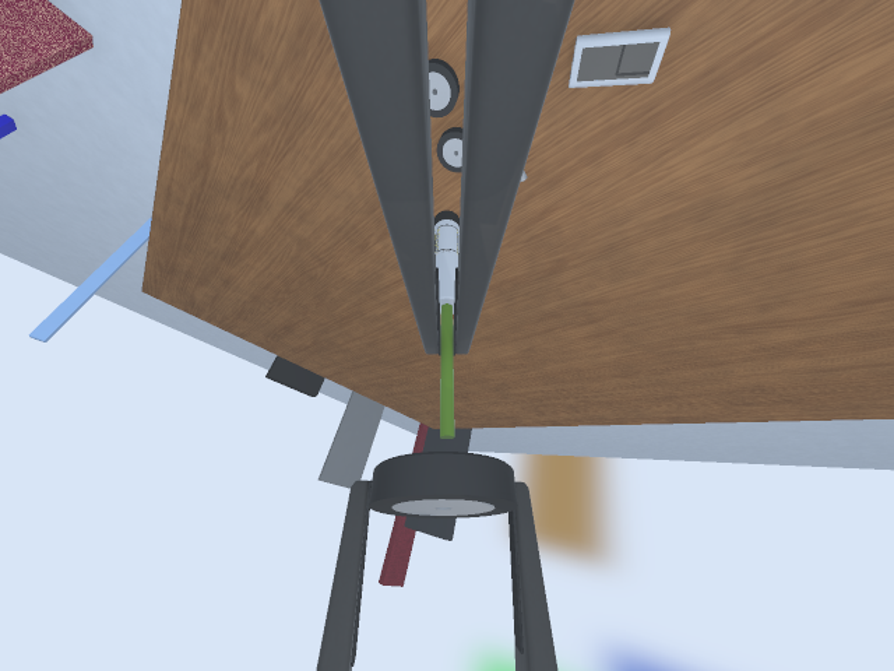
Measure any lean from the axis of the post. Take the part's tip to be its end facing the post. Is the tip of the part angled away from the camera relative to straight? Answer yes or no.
yes

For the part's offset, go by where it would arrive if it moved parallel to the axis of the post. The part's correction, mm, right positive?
1.0 mm

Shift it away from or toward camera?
Toward
